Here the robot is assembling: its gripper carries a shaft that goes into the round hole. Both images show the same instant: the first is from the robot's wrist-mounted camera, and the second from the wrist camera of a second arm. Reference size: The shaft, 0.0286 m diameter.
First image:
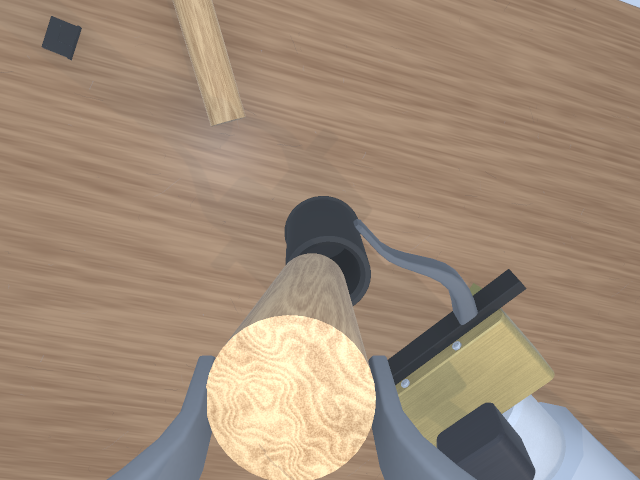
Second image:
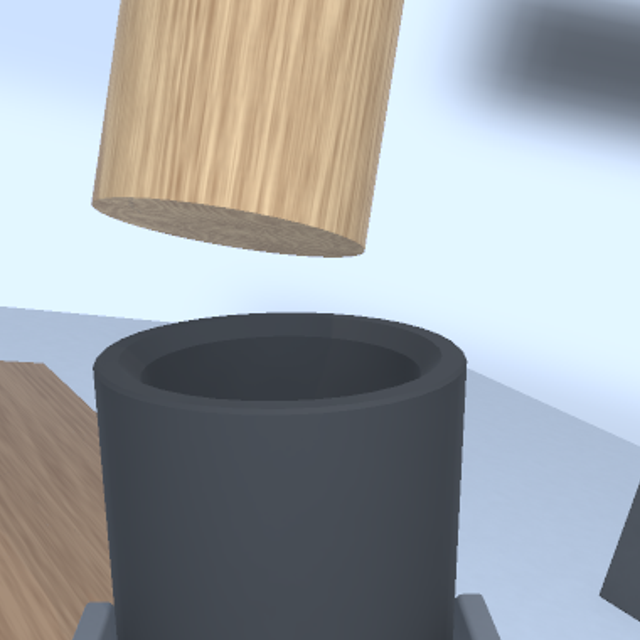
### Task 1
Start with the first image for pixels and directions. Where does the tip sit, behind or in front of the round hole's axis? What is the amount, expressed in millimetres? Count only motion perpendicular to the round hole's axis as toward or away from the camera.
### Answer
1.2 mm in front
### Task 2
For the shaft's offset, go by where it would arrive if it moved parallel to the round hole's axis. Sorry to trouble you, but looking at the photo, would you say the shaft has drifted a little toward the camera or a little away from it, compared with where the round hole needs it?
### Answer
toward
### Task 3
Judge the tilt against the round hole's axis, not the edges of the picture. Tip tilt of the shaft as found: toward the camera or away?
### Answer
As found, the tip is tilted 18° away from the camera.
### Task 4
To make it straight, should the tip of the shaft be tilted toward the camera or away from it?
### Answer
The tip should be tilted 18° toward the camera.
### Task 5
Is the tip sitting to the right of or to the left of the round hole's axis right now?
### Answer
left
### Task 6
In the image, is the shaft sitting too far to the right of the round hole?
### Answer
No
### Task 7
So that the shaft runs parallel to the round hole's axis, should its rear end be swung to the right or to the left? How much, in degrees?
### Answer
1 deg right
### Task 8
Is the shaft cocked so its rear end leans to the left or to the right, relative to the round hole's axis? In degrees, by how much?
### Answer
1 deg left
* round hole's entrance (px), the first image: [328, 276]
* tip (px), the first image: [311, 287]
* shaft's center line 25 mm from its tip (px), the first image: [309, 297]
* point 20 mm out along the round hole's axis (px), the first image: [330, 297]
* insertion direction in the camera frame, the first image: [-0.04, -0.36, 0.93]
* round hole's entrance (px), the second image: [280, 351]
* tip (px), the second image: [230, 230]
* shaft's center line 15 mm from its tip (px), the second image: [251, 87]
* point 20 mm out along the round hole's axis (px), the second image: [276, 149]
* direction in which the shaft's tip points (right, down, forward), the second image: [-0.15, 0.99, 0.05]
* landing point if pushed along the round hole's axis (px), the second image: [234, 339]
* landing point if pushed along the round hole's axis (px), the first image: [311, 275]
